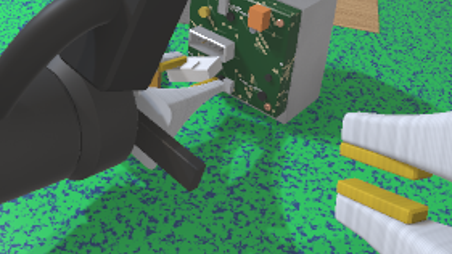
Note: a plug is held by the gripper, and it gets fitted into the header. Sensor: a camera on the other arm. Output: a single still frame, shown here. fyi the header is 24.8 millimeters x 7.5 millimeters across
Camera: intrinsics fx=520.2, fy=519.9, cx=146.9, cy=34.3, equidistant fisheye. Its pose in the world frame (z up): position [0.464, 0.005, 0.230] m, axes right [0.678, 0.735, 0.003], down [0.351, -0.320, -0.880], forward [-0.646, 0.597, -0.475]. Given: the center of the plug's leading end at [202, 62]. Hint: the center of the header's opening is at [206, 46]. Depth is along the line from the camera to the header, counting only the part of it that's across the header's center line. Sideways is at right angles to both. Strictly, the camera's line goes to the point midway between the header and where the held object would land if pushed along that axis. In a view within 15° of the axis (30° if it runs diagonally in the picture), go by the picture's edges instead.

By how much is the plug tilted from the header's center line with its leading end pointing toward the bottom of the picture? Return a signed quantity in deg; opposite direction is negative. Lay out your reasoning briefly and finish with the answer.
Leading end at [202, 62]
10 mm back along its center line: [194, 70]
If it were straight, that would be at [190, 68]
The difference has a component of 3.0 px toward the bottom of the picture
At about 1.84 px/mm, that's 3.0 / 1.84 = 1.6 mm
Its back end leans asin(1.6 / 10) = 9° that way, so its leading end points toward the top of the picture
Answer: -9
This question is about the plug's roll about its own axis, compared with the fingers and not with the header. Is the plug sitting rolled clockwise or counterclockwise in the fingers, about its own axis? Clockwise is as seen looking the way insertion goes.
counterclockwise
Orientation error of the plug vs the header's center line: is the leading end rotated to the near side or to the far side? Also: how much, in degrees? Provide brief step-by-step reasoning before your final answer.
If it were straight, the plug would be seen about 49° from end-on
It's seen about 38° from end-on
Its back end leans 49 - 38 = 11° to the near side, so its leading end points to the far side
Answer: far side, 11°
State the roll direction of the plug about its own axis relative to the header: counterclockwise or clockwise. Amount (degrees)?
counterclockwise, 19°
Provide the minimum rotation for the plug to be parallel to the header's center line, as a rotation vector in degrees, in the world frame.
[1, 0, -15]
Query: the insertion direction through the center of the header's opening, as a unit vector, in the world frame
[0.00, 1.00, 0.00]
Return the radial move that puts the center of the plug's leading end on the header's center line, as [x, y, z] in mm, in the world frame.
[-3.4, 0.0, 6.3]
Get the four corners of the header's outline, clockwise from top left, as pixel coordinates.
[190, 32], [223, 48], [222, 60], [190, 44]
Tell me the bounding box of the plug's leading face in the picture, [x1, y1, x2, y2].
[182, 56, 222, 67]
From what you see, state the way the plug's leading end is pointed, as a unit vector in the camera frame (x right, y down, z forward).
[0.53, -0.39, 0.75]
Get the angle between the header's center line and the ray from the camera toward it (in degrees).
48°
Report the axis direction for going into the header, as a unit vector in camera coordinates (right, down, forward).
[0.74, -0.32, 0.60]
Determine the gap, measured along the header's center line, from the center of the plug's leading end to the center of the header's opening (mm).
6.5 mm
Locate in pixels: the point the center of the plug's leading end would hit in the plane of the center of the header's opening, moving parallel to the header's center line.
[210, 58]
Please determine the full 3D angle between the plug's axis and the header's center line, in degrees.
15°
